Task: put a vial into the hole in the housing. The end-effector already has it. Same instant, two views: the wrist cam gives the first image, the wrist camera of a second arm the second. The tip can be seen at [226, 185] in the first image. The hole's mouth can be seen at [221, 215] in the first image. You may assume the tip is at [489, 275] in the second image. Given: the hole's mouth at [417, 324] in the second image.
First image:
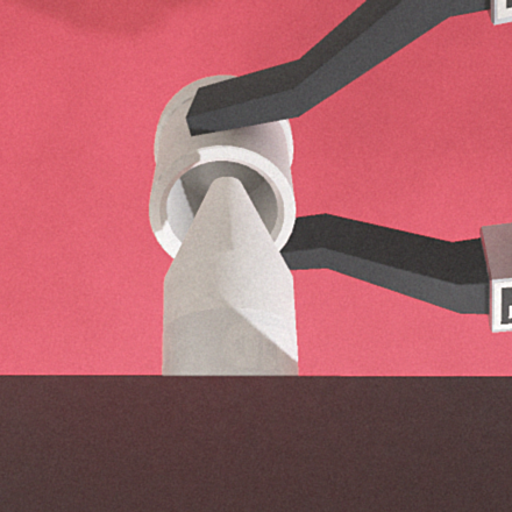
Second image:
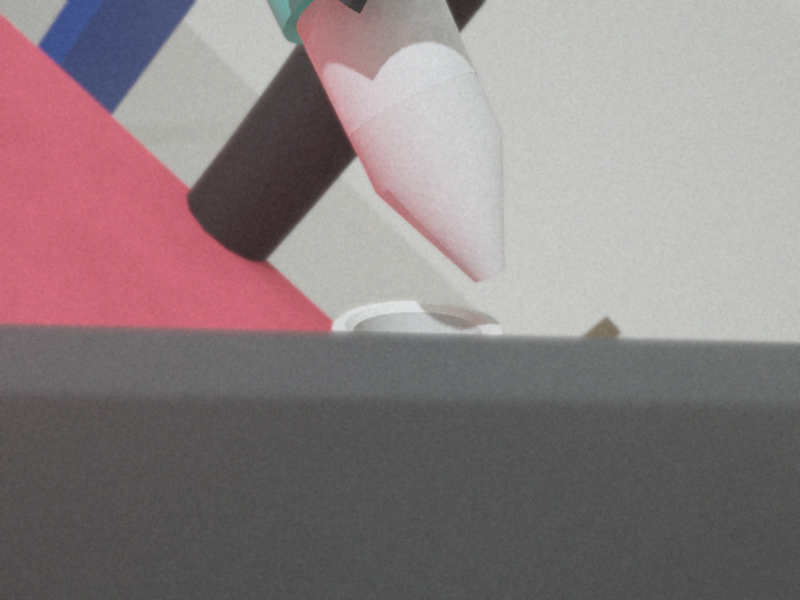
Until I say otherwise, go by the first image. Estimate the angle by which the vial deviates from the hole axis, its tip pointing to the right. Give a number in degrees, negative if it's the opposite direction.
-2
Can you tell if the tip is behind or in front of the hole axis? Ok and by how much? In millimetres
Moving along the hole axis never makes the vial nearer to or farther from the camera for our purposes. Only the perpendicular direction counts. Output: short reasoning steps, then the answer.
The first image: tip at [226, 185], hole at [221, 215]
The second image: tip at [489, 275], hole at [417, 324]
Let g be the gap along the axis, d the offset away from the first image's camera, and s the offset to the right in the first image
s ≈ 0.9 mm
In the first image it looks -6.2 mm out along the axis: 0.51 g + 0.86 d = -6.2
In the second image it looks 9.6 mm out along the axis: 0.95 g + 0.08 d - 0.31 s = 9.6
Solving: g = 11.6 mm, d = -14.1 mm
So: 14.1 mm in front
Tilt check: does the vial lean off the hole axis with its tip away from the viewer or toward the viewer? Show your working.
If it were straight, the vial would be seen about 28° from end-on
It's seen about 56° from end-on
Its back end leans 56 - 28 = 28° away from the viewer, so its tip points toward the viewer
So: toward
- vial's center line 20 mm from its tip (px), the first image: [228, 271]
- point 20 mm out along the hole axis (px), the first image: [220, 264]
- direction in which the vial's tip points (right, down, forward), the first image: [-0.01, -0.93, 0.35]
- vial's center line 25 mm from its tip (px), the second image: [432, 152]
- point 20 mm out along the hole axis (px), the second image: [420, 225]
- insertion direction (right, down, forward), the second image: [-0.02, 0.96, 0.28]
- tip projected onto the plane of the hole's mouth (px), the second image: [486, 333]
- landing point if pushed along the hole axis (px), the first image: [226, 160]
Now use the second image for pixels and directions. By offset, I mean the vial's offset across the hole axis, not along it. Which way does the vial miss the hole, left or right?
right
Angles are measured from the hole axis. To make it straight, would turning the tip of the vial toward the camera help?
No
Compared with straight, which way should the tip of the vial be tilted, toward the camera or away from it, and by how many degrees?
Away from the camera, 4°
